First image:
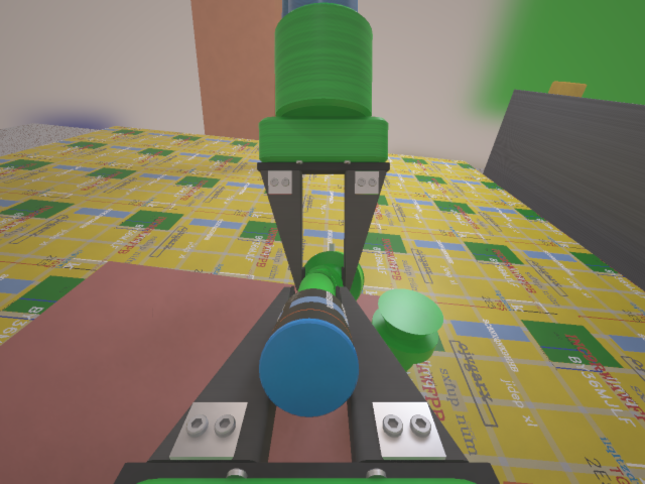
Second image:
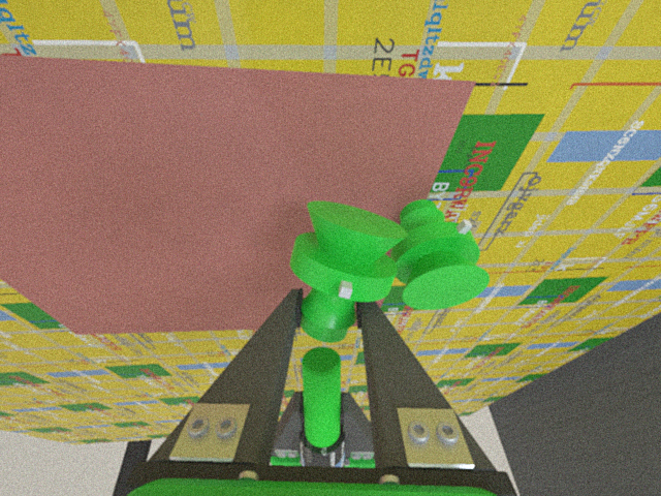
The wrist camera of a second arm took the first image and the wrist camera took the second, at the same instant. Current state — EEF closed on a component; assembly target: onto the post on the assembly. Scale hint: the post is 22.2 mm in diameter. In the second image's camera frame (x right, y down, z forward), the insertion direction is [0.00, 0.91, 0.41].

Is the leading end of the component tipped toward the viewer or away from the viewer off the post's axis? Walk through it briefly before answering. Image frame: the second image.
If it were straight, the component would be seen about 51° from end-on
It's seen about 56° from end-on
Its back end leans 56 - 51 = 5° away from the viewer, so its leading end points toward the viewer
Answer: Toward

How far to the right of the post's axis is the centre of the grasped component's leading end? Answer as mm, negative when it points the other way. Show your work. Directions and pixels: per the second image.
Leading end at (323, 327), post at (321, 358)
Gap along the axis ≈ 19.3 mm
Pushed straight on, it lands at (323, 354)
Its miss has a component of 2.4 px to the right
Scale that way ≈ 1.77 px/mm
Offset = 2.4 / 1.77 = 1.4 mm
Answer: 1.4

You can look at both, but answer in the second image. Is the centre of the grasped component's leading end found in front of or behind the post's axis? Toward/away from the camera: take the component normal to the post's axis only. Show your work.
The second image: leading end at (323, 327), post at (321, 358)
The first image: leading end at (318, 287), post at (316, 289)
Let g be the gap along the axis, d the offset away from the second image's camera, and s the offset to the right in the second image
s ≈ 1.4 mm
In the second image it looks 16.1 mm out along the axis: 0.72 g + 0.7 d = 16.1
In the first image it looks 1.2 mm out along the axis: 0.23 g - 0.97 d + 0.04 s = 1.2
Solving: g = 19.1 mm, d = 3.4 mm
Answer: Behind
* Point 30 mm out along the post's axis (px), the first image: (317, 280)
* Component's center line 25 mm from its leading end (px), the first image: (327, 283)
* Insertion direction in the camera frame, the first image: [0.00, 0.07, -1.00]
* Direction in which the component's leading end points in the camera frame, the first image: [-0.26, -0.01, -0.96]
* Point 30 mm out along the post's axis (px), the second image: (320, 314)
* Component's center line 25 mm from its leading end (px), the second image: (335, 287)
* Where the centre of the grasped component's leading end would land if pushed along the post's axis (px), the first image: (318, 294)

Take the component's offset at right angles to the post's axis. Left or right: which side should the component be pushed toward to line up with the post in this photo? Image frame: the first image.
left

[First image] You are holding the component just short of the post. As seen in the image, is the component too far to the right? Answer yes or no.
Yes
